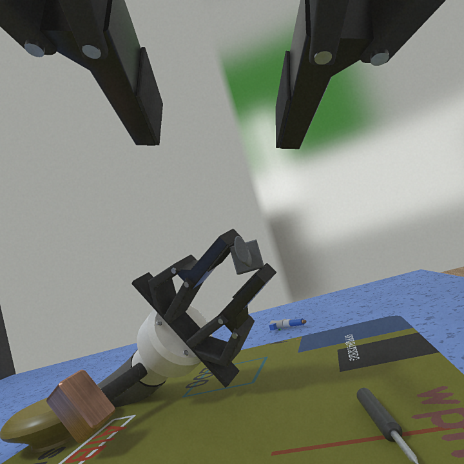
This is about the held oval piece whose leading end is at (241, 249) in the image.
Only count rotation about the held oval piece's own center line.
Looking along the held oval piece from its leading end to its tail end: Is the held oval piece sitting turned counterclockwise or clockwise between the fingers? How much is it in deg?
clockwise, 29°

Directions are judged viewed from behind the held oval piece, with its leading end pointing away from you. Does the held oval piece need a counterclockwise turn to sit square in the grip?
no

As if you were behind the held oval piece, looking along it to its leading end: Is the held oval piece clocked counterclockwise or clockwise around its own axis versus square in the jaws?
counterclockwise
